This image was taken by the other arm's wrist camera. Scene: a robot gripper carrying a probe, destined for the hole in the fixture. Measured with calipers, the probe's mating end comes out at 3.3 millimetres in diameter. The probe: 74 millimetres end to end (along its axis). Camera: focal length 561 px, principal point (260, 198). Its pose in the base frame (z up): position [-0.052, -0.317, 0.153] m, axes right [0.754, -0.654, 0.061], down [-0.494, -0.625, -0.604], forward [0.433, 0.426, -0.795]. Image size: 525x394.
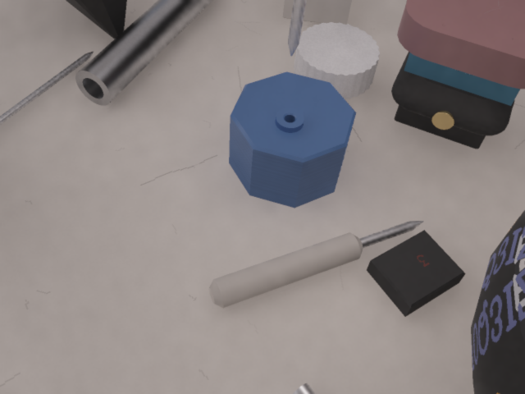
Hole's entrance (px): (290, 117)
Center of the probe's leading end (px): (291, 55)
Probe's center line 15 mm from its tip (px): (298, 12)
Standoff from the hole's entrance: 23 mm
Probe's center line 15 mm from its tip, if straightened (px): (297, 10)
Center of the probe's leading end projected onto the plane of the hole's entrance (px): (283, 114)
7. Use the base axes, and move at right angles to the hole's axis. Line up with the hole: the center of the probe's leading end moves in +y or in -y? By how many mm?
-y, 2 mm
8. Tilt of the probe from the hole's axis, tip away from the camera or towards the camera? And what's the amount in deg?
Away, 4°
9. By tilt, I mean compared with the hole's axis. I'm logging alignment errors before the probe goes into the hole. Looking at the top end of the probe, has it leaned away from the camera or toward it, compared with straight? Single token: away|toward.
toward
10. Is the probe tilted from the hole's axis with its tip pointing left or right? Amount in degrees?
Left, 1°
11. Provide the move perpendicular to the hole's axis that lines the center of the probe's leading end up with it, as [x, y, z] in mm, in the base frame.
[0.4, -2.5, 0.0]
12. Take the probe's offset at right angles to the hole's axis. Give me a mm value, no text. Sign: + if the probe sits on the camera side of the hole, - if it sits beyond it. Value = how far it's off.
-1
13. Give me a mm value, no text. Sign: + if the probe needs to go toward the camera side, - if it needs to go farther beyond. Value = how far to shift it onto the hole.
1
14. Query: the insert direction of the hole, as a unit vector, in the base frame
[0.00, 0.00, -1.00]
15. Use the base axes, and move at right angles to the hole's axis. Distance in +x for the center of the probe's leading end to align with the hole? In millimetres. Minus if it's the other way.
0
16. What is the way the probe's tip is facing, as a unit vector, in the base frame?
[0.03, 0.06, -1.00]
